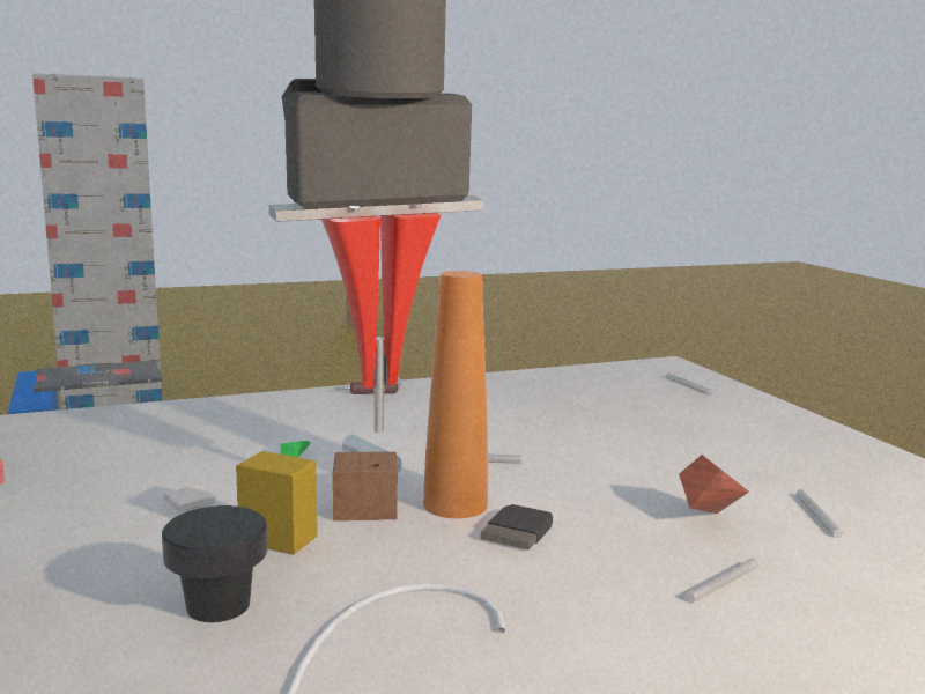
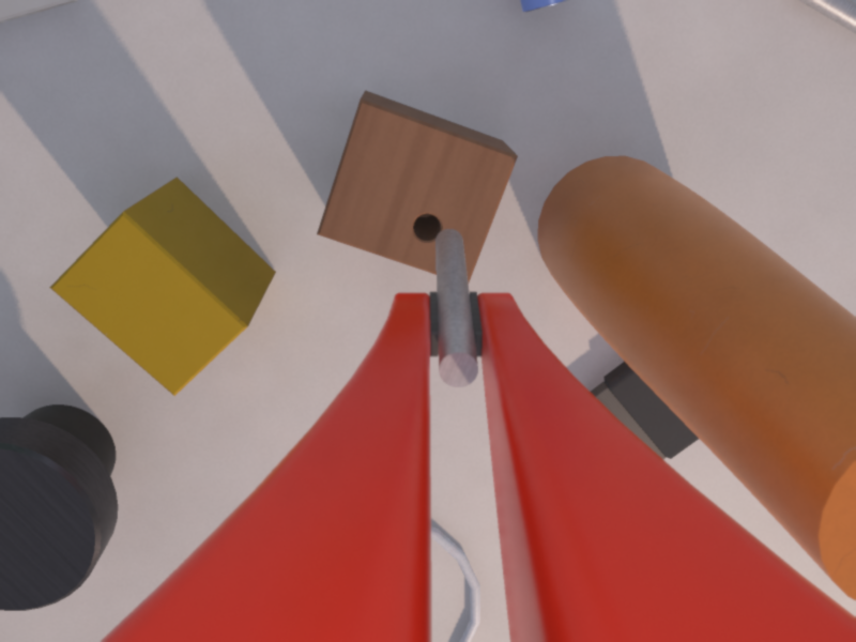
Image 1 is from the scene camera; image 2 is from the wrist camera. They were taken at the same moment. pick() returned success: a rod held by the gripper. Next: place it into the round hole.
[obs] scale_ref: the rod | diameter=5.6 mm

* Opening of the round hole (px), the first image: x=373, y=464
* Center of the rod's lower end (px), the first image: x=379, y=430
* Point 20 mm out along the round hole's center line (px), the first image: x=373, y=432
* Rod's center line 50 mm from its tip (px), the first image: x=379, y=349
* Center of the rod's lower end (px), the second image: x=449, y=241
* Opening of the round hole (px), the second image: x=427, y=227
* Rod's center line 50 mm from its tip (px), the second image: x=457, y=349
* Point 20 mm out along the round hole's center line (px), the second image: x=430, y=249
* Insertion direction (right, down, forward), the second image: [-0.03, -0.32, 0.95]
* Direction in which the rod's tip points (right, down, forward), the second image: [0.00, -0.41, 0.91]
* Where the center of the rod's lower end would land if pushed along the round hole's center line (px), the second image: x=444, y=221
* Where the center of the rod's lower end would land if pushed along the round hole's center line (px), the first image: x=379, y=463

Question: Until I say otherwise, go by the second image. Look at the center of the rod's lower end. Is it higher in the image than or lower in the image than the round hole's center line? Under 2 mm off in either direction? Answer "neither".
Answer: neither

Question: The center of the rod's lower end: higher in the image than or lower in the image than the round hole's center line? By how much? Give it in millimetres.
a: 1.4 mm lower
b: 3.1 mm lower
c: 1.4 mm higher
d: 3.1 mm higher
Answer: c

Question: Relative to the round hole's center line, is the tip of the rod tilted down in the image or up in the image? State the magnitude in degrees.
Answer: Up, 5°

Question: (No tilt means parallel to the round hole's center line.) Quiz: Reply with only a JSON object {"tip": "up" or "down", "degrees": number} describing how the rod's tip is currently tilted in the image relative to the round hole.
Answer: {"tip": "up", "degrees": 5}
